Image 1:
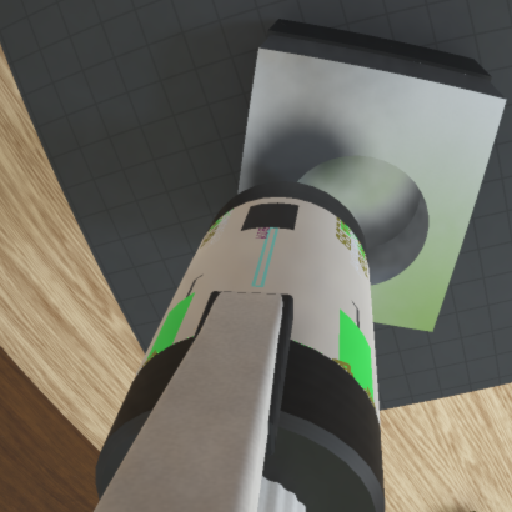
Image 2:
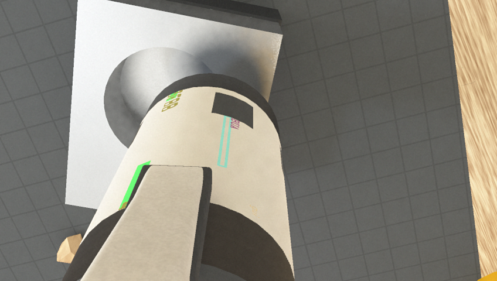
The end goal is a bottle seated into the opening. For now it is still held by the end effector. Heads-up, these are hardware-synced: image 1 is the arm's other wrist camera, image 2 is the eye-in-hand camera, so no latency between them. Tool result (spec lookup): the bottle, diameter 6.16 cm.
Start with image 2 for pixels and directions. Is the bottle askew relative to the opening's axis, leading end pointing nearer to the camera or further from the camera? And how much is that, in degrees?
4 deg nearer
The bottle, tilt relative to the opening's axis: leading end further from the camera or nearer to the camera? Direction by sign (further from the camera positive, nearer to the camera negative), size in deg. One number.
-4
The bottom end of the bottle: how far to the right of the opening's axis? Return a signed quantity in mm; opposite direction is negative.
26
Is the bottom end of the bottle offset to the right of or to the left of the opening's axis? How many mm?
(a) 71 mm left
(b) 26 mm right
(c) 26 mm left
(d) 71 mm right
b
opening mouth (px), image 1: (355, 224)
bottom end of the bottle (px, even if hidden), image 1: (286, 257)
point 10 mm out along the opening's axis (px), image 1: (355, 235)
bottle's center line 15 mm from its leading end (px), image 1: (282, 275)
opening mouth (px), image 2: (164, 107)
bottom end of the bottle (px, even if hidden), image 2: (211, 136)
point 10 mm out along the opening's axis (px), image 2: (161, 113)
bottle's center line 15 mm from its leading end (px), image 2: (209, 151)
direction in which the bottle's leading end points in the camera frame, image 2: [0.01, -0.44, 0.90]
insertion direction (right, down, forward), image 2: [0.00, -0.38, 0.93]
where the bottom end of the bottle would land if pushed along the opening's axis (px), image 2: (216, 112)
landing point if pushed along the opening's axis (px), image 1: (293, 218)
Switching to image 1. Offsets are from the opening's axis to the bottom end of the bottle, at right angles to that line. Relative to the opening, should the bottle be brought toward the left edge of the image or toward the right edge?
It should be brought toward the right edge.
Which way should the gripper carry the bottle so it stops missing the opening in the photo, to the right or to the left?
It should carry it to the right.
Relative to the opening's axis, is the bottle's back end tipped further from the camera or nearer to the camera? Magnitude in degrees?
4 deg nearer
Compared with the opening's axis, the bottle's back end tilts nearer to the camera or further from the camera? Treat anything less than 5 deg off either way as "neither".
neither
